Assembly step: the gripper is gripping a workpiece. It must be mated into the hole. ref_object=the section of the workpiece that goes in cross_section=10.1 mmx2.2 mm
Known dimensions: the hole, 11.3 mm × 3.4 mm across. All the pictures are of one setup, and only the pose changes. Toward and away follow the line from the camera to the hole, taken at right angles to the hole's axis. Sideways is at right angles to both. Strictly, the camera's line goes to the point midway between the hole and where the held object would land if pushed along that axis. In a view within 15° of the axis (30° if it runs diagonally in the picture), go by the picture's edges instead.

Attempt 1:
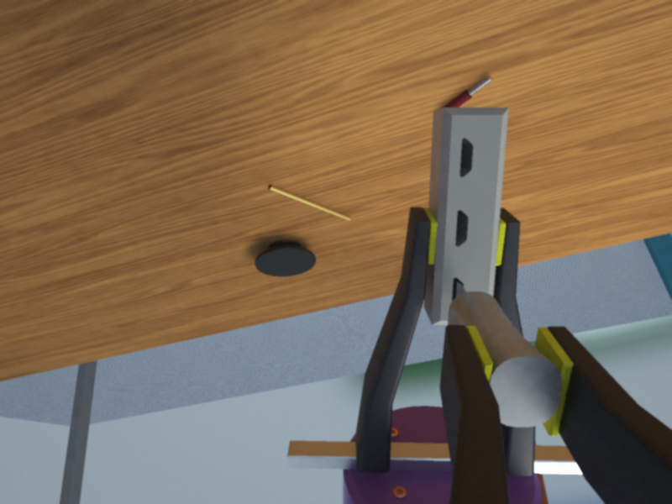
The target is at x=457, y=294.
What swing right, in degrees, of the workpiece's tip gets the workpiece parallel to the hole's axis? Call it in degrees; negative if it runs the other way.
0

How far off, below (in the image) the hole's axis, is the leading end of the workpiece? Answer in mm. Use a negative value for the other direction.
0.0

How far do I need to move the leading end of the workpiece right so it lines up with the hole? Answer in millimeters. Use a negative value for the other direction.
0.0
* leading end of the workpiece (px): x=459, y=297
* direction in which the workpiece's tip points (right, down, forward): [0.03, -0.23, 0.97]
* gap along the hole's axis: 2.5 mm

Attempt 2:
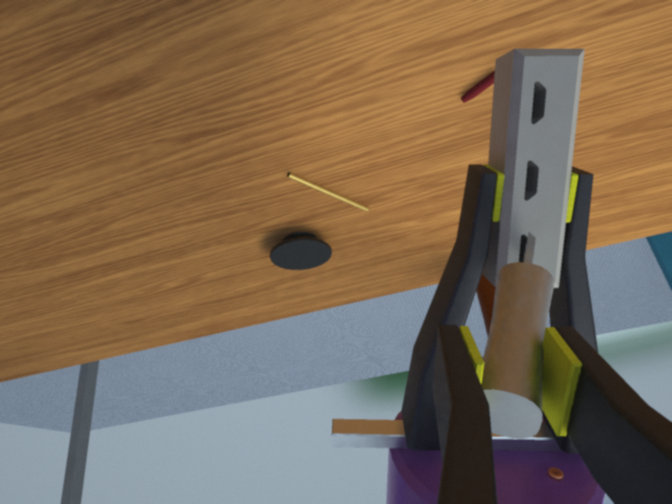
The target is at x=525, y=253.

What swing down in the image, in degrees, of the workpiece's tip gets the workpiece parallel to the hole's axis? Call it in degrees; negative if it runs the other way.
34

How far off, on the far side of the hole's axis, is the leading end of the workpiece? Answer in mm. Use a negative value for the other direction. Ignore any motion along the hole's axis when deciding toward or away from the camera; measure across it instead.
-1.5

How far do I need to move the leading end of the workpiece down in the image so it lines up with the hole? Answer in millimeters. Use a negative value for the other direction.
2.4
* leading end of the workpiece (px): x=530, y=246
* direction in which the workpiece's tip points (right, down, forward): [0.37, -0.60, 0.70]
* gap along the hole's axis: 3.4 mm

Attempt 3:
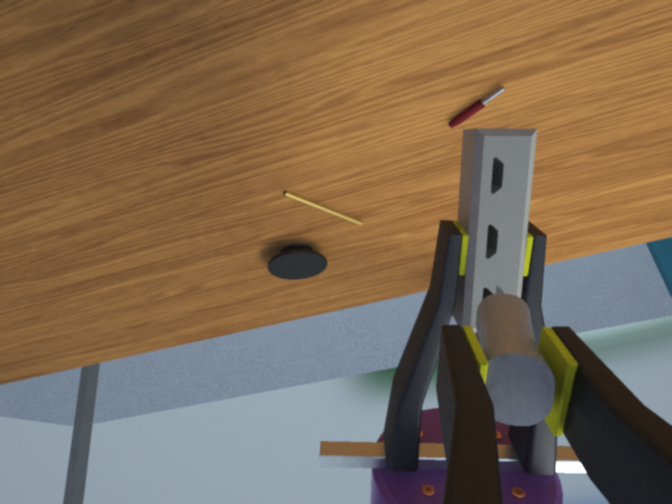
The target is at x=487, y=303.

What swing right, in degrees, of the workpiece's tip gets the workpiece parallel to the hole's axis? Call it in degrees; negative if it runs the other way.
-14

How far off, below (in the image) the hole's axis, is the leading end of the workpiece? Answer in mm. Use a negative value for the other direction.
-5.2
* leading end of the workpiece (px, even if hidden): x=498, y=301
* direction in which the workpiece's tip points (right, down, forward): [0.26, -0.21, 0.94]
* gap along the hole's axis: 12.0 mm

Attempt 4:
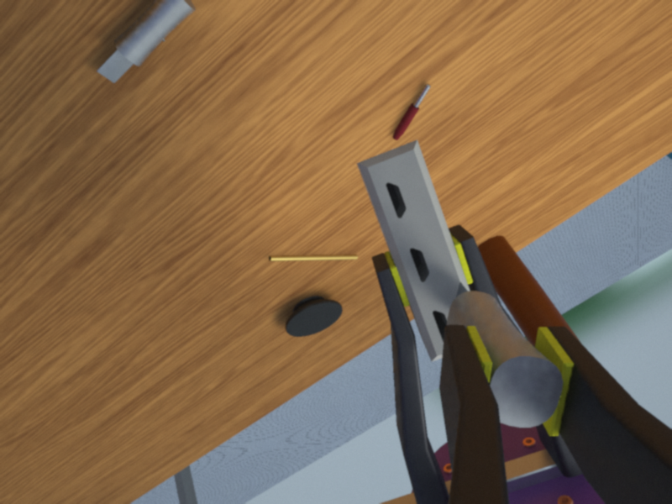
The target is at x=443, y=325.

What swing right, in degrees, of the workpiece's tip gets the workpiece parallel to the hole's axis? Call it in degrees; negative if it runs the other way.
0

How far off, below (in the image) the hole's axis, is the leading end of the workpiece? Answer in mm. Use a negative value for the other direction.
-9.3

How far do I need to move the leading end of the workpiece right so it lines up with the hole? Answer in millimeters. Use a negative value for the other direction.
-4.6
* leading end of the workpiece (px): x=459, y=297
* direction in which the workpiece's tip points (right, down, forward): [0.03, -0.23, 0.97]
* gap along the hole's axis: 0.4 mm

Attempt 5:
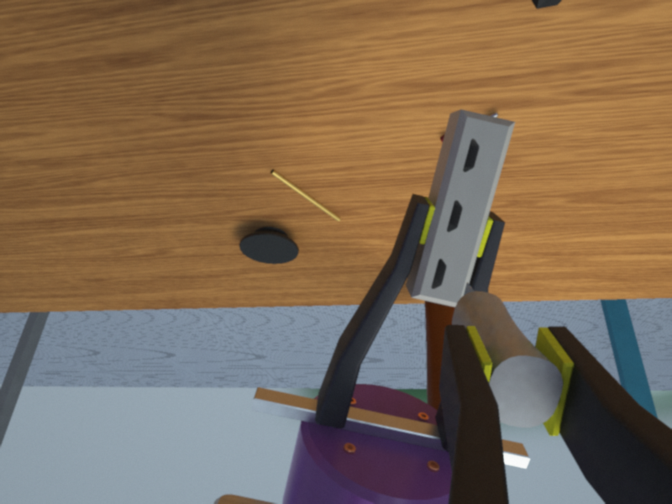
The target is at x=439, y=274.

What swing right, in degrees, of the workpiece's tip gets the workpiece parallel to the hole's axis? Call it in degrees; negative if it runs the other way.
-3

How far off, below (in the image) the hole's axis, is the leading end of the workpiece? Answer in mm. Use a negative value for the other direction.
1.6

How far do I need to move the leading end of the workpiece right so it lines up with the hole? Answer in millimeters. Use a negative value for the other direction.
-3.8
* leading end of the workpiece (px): x=466, y=297
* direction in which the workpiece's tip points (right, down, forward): [0.07, -0.23, 0.97]
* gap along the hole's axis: 23.1 mm

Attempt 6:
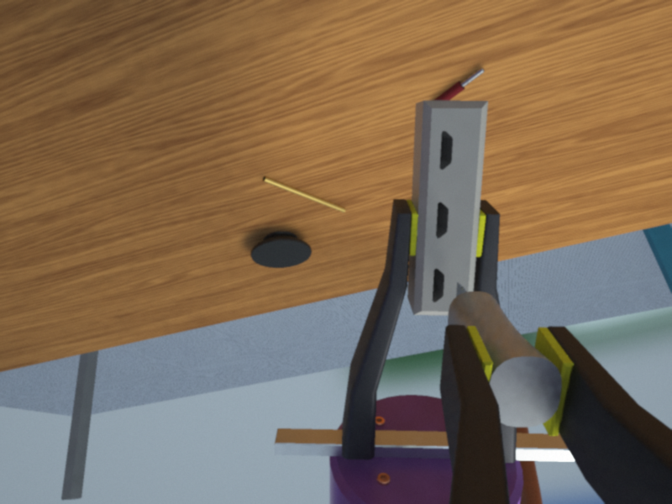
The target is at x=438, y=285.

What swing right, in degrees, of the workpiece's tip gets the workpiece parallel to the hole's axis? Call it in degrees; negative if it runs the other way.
1

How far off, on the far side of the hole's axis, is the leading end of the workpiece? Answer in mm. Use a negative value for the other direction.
4.6

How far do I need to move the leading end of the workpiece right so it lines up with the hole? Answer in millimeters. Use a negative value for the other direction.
-3.7
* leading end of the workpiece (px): x=459, y=297
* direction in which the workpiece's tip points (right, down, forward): [0.03, -0.23, 0.97]
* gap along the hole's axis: 5.5 mm

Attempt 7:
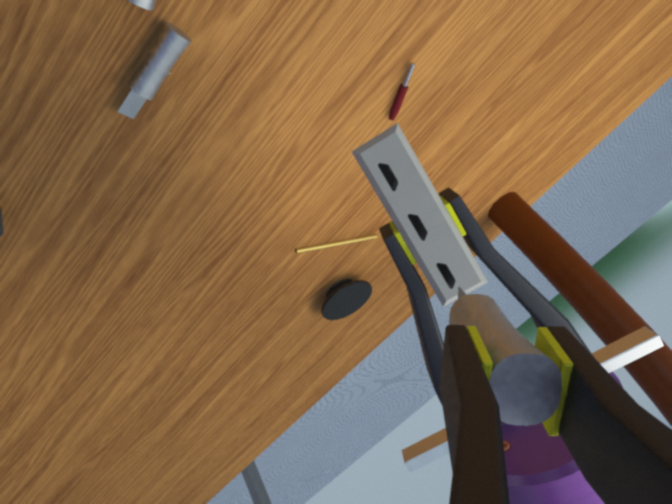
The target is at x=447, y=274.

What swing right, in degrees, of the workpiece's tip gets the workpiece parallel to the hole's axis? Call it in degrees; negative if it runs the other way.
0

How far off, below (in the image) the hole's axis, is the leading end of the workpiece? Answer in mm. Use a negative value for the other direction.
0.9

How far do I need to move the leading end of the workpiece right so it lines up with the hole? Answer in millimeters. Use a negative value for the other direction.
1.1
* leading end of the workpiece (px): x=460, y=301
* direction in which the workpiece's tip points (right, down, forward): [0.04, -0.20, 0.98]
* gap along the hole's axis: 29.7 mm
